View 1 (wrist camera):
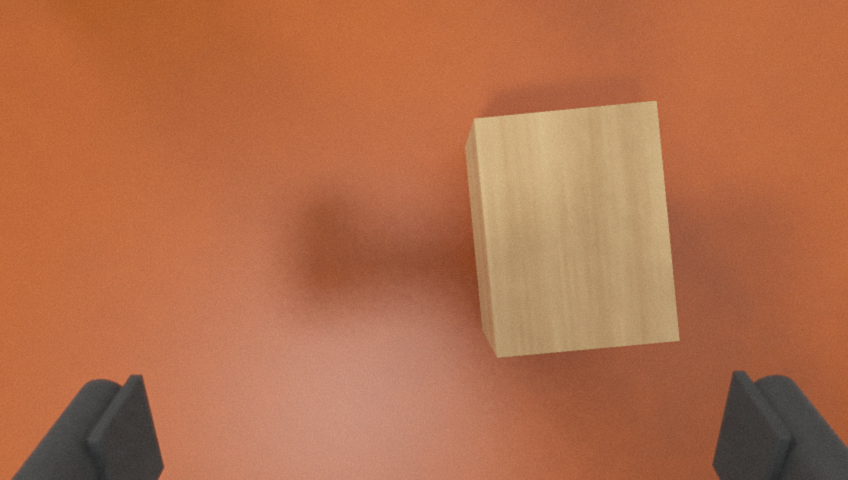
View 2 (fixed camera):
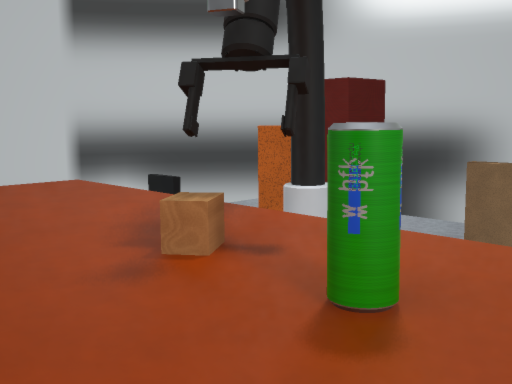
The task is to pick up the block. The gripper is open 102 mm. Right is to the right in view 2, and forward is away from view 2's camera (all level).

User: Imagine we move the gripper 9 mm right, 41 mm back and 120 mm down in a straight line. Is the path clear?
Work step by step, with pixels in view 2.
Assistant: Path of the gripper's tip: (237, 133) to (246, 248)
Height above the table: 123 mm to 2 mm
After 67 mm, a finger hits the block at (199, 193).
Answer: No
